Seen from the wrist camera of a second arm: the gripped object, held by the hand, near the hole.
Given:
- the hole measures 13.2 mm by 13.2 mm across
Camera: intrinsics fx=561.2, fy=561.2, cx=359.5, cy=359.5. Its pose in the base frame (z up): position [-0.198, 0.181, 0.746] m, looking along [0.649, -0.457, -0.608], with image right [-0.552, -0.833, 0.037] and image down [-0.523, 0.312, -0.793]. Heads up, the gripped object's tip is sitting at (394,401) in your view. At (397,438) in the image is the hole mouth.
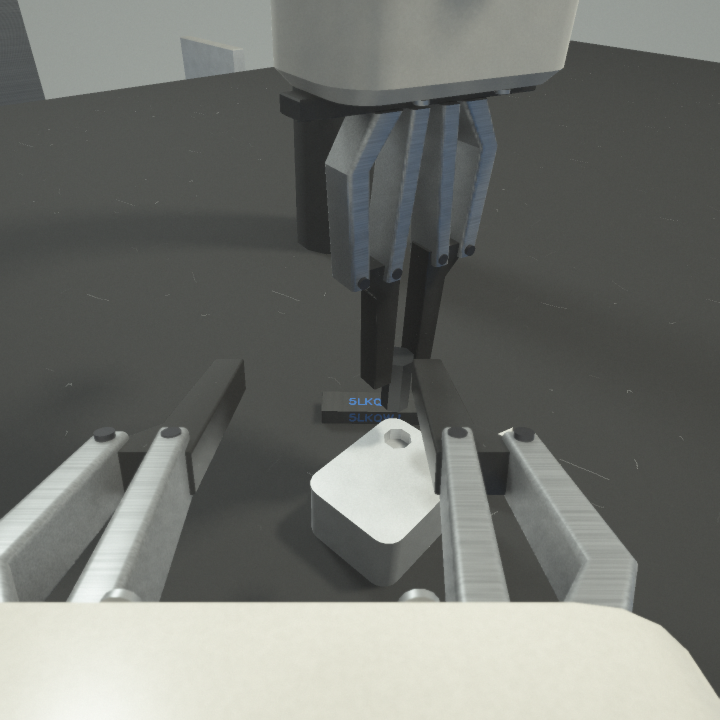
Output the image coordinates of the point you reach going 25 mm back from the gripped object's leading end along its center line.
(398,361)
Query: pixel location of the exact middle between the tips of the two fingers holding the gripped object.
(395,371)
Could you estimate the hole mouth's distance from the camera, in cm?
28.1 cm
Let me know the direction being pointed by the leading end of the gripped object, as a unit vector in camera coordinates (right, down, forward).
[-0.03, 0.77, 0.64]
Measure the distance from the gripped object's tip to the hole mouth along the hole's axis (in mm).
21.7 mm
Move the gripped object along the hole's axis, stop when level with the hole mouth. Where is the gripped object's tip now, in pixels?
(391,434)
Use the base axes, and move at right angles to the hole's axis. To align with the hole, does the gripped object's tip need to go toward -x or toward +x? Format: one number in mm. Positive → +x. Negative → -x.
-3.8
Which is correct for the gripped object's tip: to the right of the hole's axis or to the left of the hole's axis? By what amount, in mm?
Left, 3.3 mm
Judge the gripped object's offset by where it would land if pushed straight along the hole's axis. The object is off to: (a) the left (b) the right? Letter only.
a
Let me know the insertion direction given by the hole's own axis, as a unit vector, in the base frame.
[0.00, 0.00, -1.00]
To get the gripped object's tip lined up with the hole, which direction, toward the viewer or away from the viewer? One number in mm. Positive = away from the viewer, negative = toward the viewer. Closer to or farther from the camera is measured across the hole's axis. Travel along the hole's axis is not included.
-2.2
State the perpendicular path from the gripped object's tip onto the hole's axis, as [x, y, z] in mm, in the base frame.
[-3.8, -1.1, 0.0]
